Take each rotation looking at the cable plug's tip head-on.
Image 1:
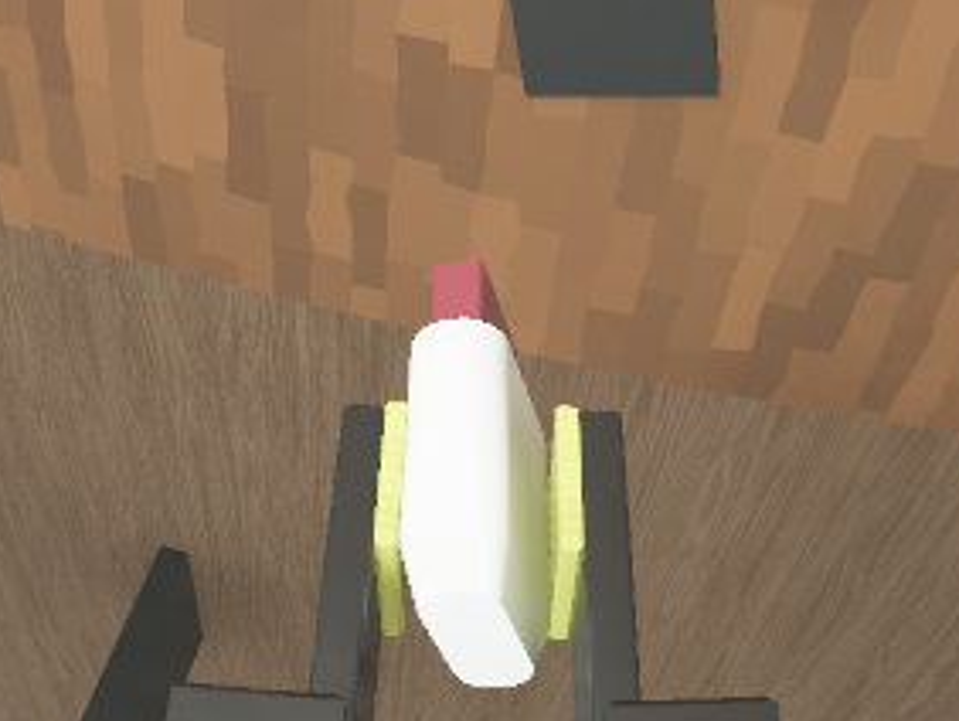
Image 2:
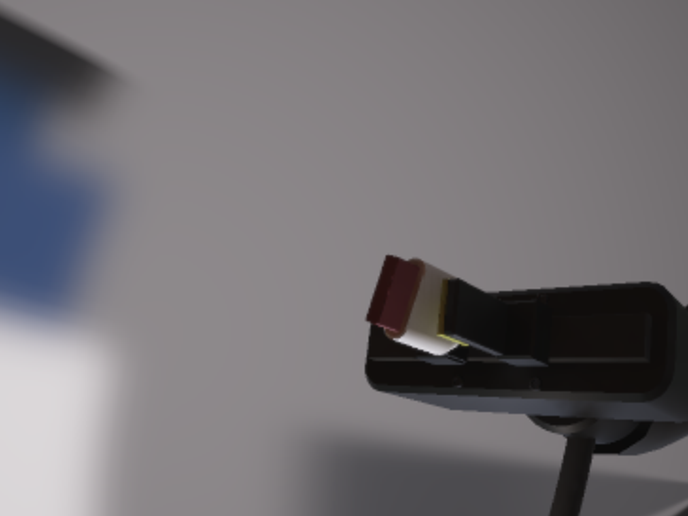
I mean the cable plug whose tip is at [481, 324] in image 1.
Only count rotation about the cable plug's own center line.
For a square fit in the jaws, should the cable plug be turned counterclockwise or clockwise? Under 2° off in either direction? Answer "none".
counterclockwise
